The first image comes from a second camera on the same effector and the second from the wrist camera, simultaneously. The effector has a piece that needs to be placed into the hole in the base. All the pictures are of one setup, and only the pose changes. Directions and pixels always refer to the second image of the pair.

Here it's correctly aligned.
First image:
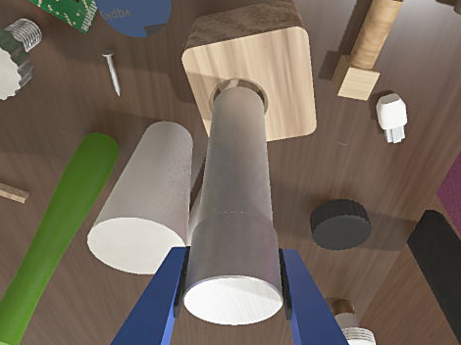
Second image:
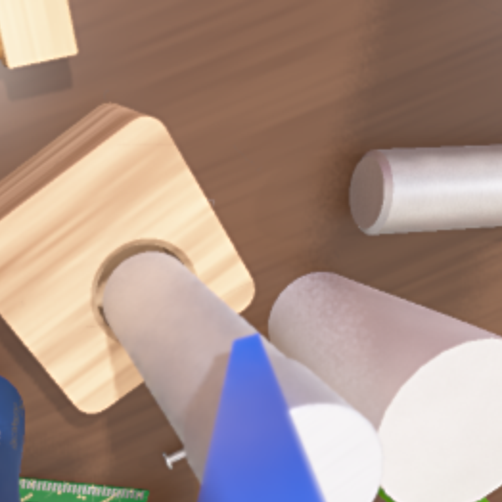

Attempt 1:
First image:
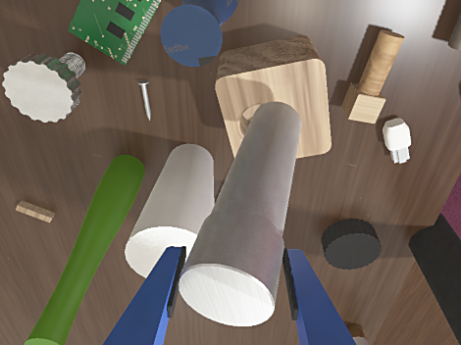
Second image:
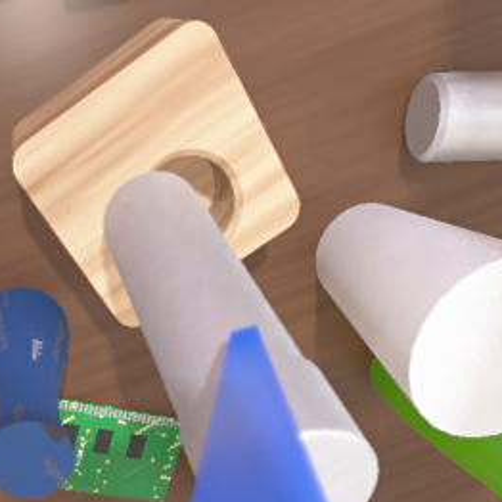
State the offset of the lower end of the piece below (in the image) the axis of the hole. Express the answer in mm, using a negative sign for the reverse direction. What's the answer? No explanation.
-1.8

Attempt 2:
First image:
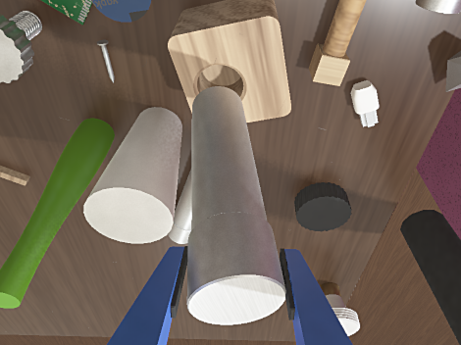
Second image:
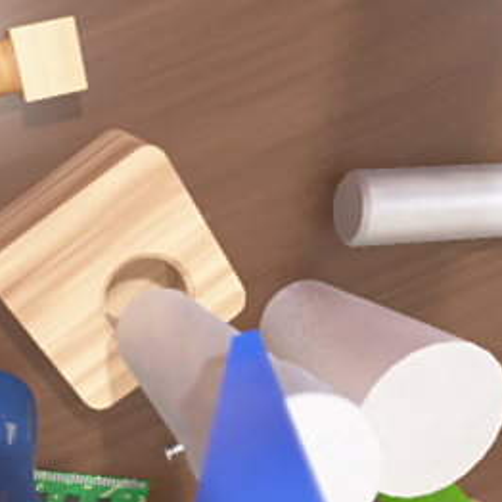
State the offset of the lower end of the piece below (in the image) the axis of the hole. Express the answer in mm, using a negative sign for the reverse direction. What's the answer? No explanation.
1.0
